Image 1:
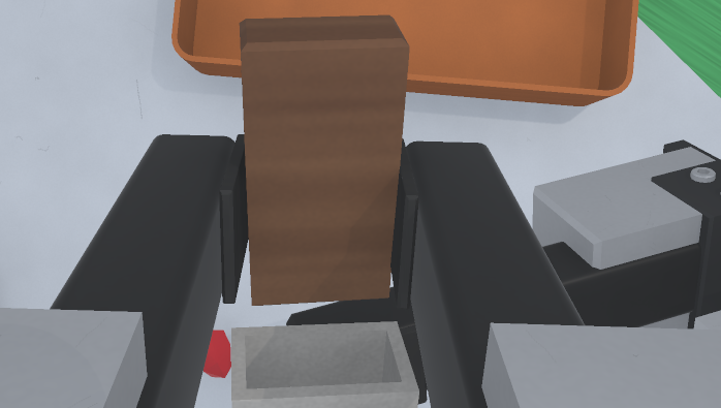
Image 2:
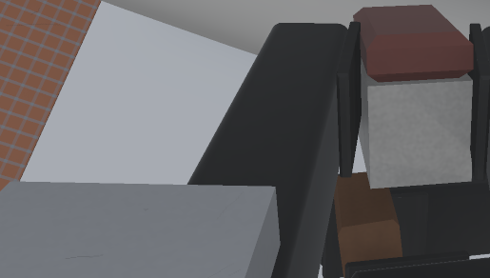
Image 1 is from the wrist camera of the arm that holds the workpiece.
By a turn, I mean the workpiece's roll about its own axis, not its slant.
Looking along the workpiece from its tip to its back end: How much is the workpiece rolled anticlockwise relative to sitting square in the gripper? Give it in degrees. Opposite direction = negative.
-7
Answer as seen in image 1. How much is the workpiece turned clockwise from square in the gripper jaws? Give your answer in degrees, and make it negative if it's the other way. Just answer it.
-7
